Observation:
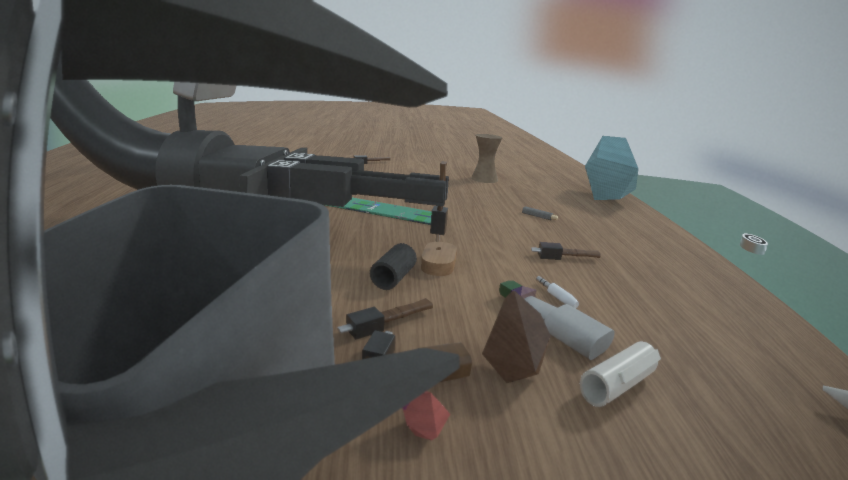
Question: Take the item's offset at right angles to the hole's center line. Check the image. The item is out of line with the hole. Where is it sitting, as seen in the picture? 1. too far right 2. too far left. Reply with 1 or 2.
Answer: 2
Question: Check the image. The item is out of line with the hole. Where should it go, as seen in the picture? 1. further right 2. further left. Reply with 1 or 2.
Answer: 1
